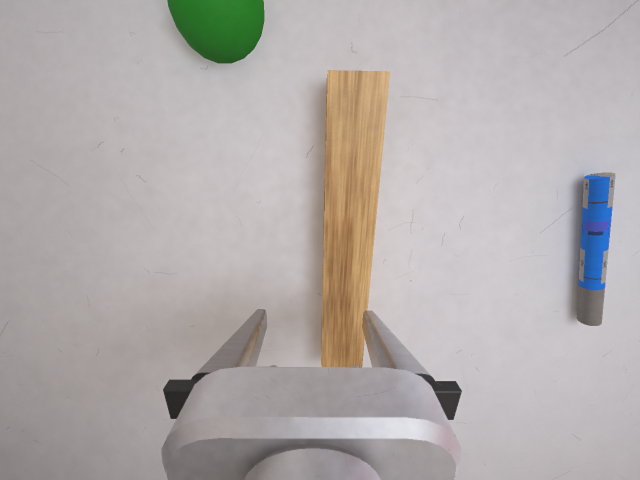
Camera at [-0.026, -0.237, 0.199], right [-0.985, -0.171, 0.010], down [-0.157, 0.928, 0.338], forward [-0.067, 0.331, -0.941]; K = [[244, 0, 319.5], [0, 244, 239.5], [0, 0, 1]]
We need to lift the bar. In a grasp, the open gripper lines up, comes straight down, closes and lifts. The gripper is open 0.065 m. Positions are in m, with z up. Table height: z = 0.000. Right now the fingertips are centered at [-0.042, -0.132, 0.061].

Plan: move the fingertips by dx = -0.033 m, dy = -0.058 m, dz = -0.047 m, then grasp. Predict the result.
A finger hits the bar on the way in.

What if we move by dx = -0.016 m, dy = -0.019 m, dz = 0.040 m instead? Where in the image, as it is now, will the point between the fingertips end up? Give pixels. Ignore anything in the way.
[351, 342]

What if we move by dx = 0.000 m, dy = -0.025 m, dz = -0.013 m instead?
[320, 277]

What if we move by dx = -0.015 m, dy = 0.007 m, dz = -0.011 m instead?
[333, 319]

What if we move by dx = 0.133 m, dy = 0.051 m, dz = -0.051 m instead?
[162, 309]
